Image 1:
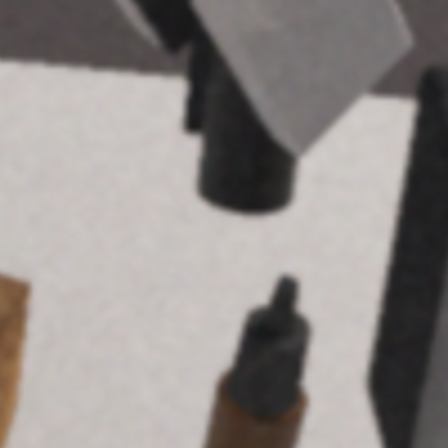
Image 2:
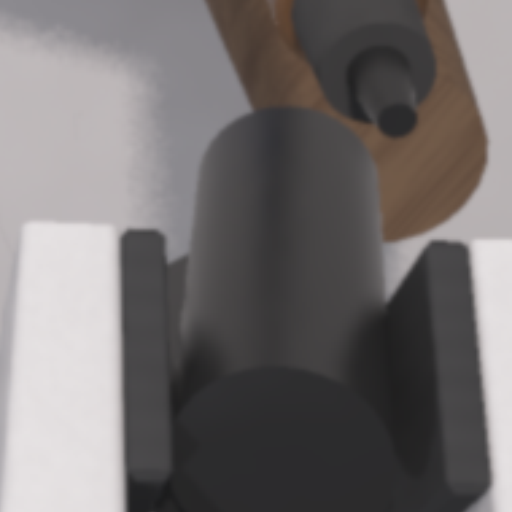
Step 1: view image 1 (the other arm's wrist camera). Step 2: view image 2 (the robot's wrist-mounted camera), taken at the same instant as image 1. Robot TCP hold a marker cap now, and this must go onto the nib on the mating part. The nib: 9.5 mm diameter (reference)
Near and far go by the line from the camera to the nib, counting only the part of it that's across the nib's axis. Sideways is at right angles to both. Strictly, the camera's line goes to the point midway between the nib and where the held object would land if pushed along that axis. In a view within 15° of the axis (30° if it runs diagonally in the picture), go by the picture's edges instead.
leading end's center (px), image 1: (244, 194)
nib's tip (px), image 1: (288, 281)
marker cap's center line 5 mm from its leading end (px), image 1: (249, 157)
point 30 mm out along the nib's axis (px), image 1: (334, 78)
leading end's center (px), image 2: (287, 185)
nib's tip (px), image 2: (397, 120)
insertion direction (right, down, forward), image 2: [0.05, -0.45, 0.89]
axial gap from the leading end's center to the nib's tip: 7.7 mm
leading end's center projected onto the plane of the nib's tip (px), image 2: (270, 129)
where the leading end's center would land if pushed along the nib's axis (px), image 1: (234, 244)

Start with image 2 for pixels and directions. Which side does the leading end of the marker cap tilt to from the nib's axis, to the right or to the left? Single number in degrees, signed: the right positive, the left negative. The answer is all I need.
7

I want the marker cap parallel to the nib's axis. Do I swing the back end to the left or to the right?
right

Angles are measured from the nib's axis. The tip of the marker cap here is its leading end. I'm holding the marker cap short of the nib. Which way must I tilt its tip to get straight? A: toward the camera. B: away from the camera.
A

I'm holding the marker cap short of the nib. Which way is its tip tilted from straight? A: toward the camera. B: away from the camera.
B

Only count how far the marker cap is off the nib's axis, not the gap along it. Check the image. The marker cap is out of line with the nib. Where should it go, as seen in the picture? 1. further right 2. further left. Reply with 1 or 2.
1

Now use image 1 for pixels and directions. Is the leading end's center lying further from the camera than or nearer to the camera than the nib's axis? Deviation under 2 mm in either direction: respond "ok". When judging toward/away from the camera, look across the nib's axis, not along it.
further
